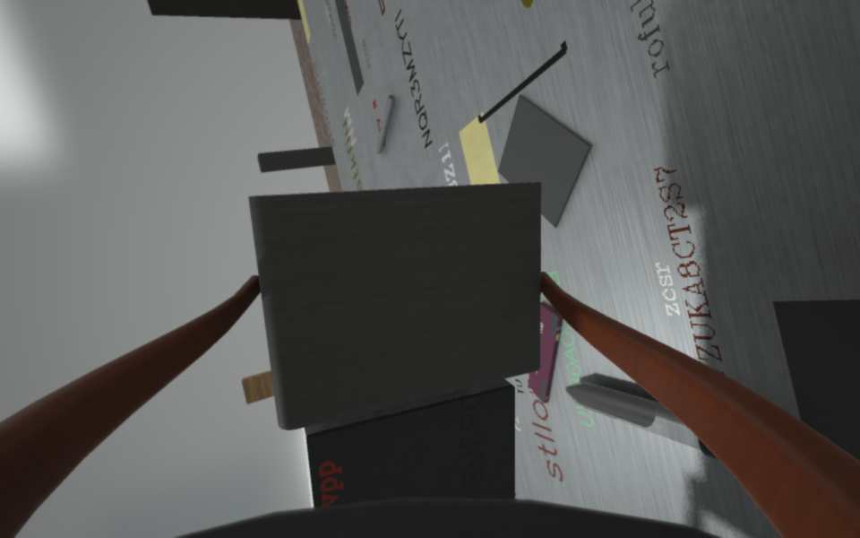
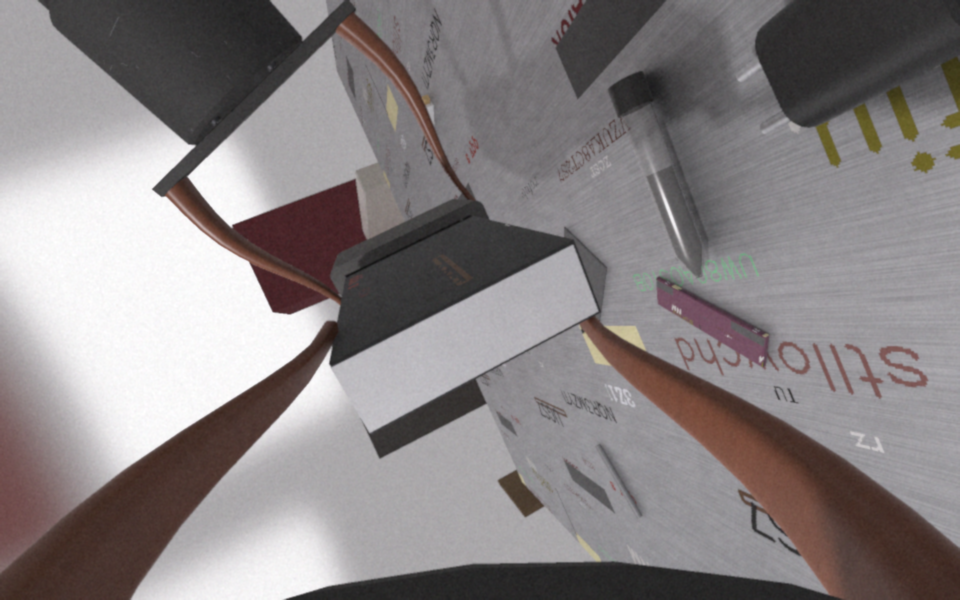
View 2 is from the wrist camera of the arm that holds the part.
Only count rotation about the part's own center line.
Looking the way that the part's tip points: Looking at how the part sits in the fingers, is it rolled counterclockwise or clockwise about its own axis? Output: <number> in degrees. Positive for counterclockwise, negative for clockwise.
21.8

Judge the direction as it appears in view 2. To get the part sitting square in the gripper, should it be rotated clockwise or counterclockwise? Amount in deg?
21.8 degrees clockwise

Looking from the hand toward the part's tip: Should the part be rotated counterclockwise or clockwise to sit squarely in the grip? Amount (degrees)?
21.8 degrees clockwise

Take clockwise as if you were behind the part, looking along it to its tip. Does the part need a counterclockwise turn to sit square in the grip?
no
